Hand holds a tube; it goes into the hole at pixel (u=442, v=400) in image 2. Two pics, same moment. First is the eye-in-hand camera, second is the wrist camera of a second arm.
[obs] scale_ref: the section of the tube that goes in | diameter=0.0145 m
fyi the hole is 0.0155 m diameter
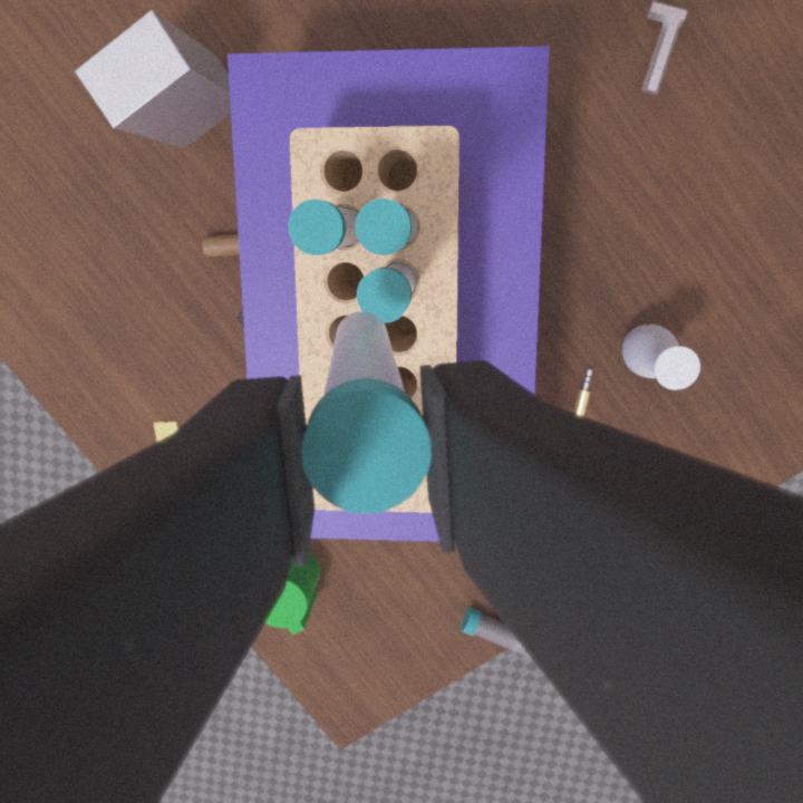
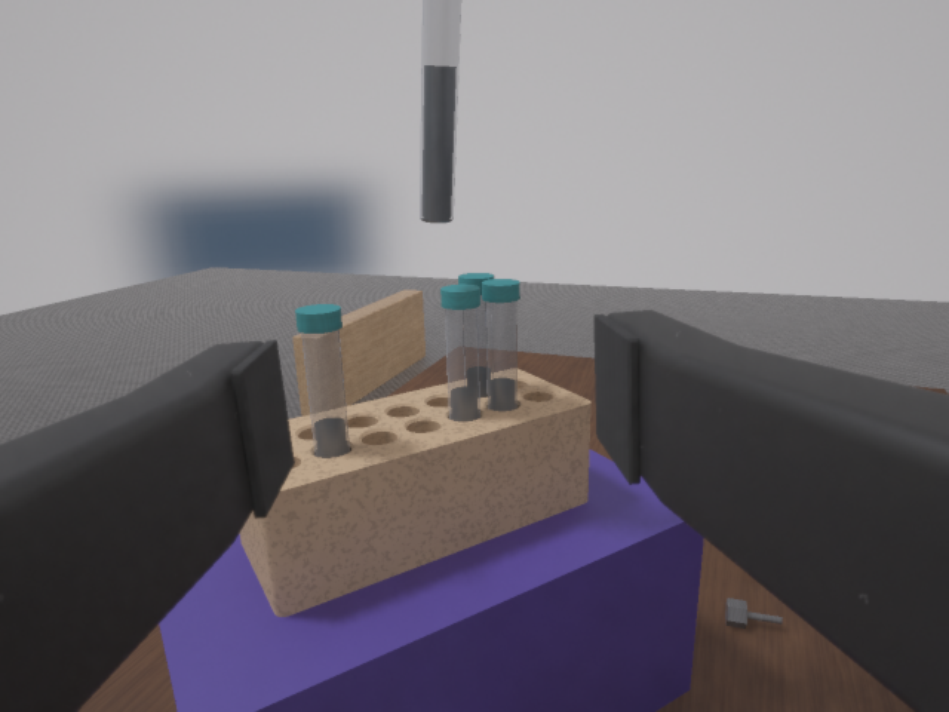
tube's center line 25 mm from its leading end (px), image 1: (362, 351)
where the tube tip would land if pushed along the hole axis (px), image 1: (389, 303)
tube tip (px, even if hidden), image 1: (361, 336)
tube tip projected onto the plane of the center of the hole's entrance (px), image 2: (444, 416)
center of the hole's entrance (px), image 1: (345, 281)
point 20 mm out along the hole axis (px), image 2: (440, 361)

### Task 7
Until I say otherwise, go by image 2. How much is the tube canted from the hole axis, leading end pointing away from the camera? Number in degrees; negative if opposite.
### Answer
+7
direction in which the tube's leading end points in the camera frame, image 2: [-0.05, 0.91, 0.40]
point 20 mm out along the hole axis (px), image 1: (337, 285)

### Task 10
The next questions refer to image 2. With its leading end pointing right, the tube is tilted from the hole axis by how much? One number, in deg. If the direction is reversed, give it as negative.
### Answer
-4

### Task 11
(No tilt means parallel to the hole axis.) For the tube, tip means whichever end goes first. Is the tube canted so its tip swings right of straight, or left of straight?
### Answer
Left
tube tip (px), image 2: (436, 220)

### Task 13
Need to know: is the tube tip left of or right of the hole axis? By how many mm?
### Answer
0.9 mm right

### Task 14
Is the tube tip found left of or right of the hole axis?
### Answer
right

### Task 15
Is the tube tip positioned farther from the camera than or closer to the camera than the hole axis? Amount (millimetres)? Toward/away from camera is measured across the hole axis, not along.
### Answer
20.0 mm closer

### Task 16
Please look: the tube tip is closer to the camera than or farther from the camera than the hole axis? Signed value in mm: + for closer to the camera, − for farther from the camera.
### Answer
+20.0
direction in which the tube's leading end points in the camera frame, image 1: [-0.06, -0.24, 0.97]
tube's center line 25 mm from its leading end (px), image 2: (438, 158)
